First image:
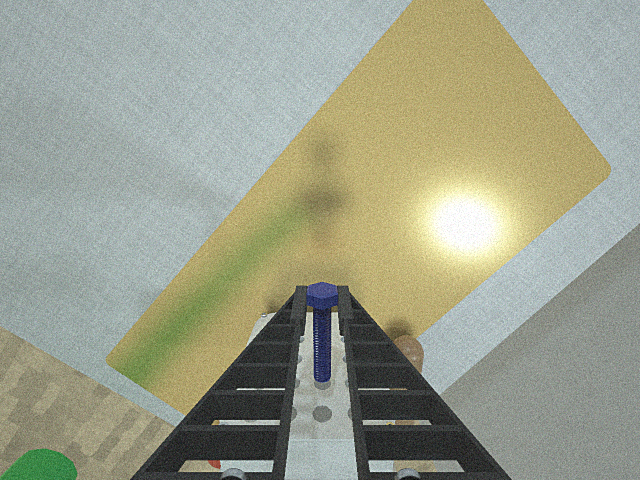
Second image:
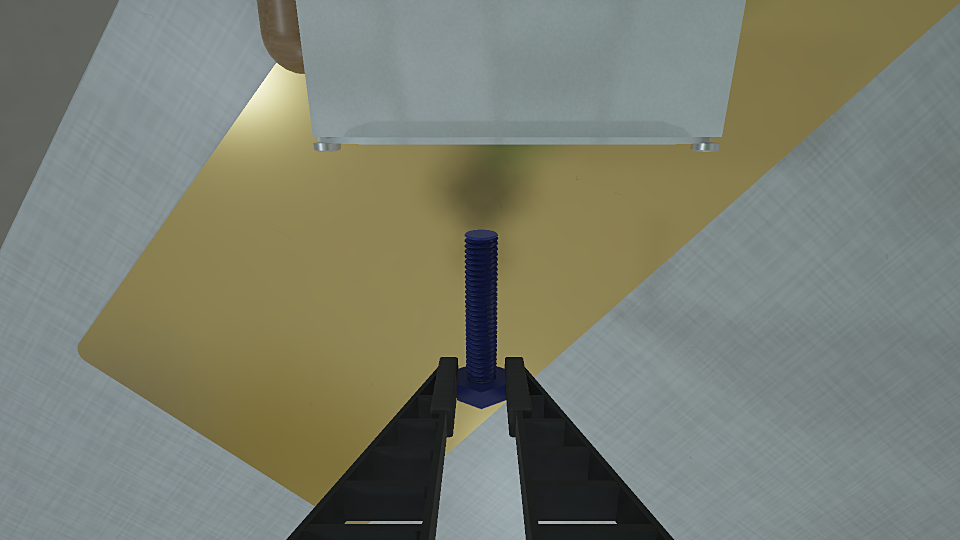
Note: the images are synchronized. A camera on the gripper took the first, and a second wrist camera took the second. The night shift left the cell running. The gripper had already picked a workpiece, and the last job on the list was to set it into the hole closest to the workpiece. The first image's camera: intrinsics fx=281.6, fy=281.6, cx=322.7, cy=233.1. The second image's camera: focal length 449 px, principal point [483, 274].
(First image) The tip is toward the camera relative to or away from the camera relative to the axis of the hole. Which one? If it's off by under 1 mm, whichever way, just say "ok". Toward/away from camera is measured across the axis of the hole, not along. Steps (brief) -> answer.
The first image: tip at [322, 376], hole at [322, 412]
The second image: tip at [481, 233], hole at [481, 139]
Let g be the gap along the axis, d the offset away from the first image's camera, and s the offset to the right in the first image
s ≈ 0.0 mm
In the first image it looks 17.1 mm out along the axis: 0.67 g + 0.75 d = 17.1
In the second image it looks 25.8 mm out along the axis: 1.0 g - 0.06 d = 25.8
Solving: g = 25.8 mm, d = -0.2 mm
Answer: ok
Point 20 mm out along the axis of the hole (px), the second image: [481, 213]
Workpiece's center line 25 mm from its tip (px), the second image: [481, 312]
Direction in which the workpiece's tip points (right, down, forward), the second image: [0.00, -0.94, -0.35]
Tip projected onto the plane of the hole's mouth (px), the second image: [481, 139]
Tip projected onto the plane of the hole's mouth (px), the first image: [322, 412]
